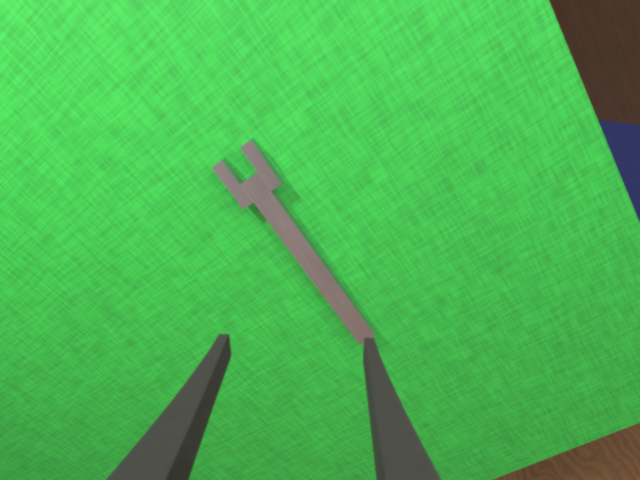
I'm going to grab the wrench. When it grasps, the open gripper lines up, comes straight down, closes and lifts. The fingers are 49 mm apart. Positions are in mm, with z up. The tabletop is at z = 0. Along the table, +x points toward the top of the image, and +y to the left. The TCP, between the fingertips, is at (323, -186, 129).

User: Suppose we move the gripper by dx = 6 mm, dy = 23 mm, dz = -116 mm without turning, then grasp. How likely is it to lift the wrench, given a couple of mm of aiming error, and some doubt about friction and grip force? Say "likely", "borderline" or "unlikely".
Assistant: unlikely

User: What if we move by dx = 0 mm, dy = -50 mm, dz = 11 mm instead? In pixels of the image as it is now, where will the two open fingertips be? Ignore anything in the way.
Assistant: (369, 367) and (515, 372)

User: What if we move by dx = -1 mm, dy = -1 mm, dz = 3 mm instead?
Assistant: (231, 351) and (366, 355)

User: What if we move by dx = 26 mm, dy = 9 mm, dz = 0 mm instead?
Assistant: (197, 281) and (341, 285)

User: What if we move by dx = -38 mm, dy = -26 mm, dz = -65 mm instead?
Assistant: (311, 322) and (396, 324)

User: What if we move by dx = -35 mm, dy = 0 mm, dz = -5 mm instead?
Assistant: (241, 403) and (358, 406)

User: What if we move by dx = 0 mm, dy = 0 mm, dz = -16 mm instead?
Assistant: (240, 317) and (360, 320)

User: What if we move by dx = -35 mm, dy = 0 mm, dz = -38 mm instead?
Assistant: (256, 350) and (353, 352)
